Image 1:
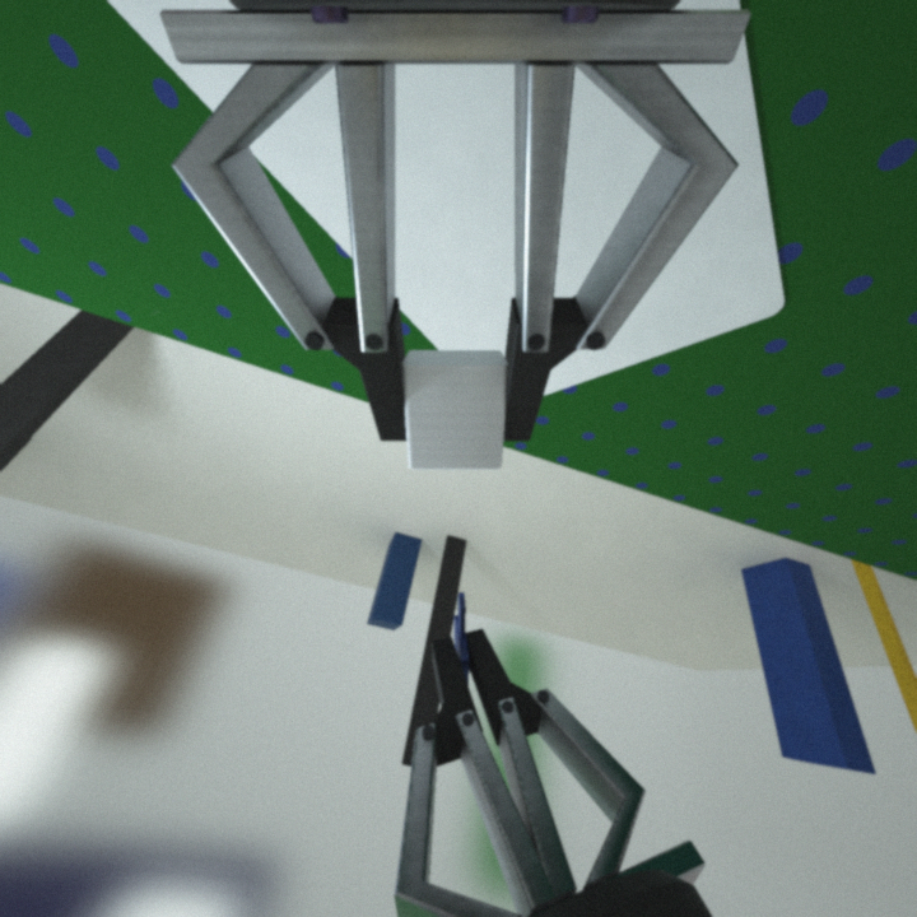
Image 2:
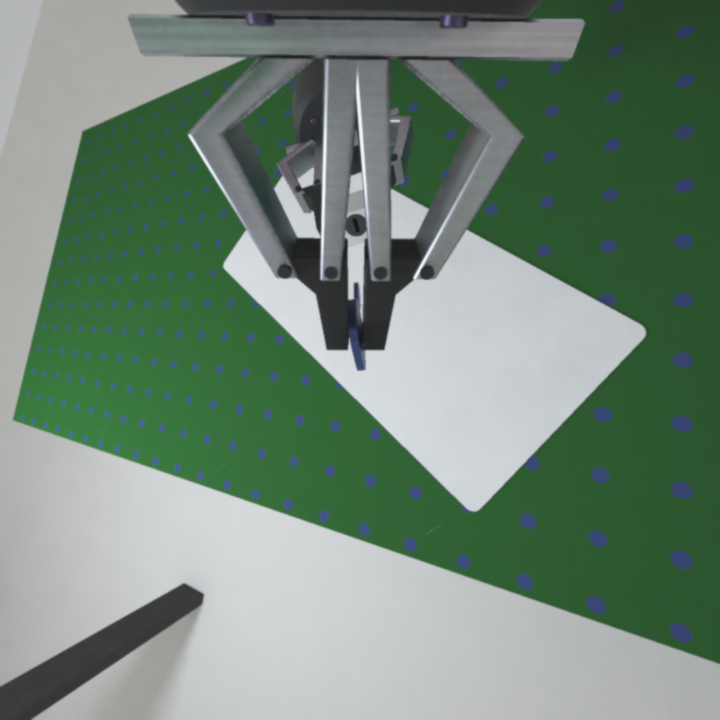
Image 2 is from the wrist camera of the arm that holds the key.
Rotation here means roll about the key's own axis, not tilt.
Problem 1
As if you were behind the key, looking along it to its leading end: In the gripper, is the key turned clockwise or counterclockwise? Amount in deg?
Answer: Counterclockwise, 9.6 deg
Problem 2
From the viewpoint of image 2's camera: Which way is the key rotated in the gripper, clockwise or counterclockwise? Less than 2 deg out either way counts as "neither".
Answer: Counterclockwise
